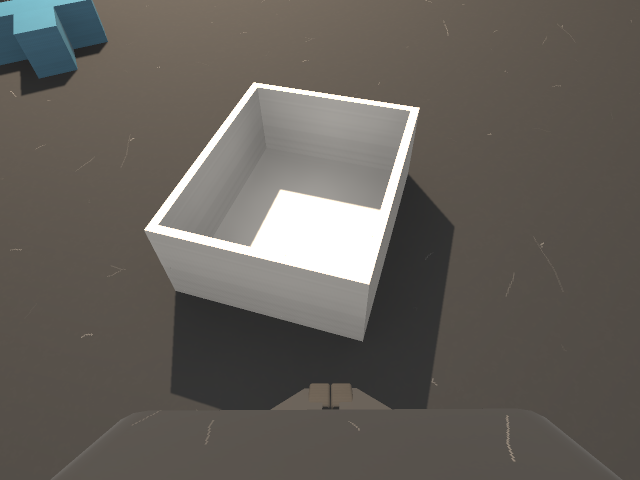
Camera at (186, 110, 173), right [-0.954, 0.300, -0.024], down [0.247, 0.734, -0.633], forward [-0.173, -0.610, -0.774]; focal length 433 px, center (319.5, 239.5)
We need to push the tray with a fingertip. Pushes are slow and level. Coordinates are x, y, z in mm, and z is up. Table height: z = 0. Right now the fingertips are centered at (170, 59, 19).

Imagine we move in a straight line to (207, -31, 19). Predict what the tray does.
It slides, and turns clockwise by about 20° (seen from above).

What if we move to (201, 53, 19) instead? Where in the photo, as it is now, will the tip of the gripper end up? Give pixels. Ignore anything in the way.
(241, 413)

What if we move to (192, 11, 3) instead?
(249, 325)

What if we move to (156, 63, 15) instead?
(371, 404)

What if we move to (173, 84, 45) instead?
(347, 461)

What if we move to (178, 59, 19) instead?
(308, 407)
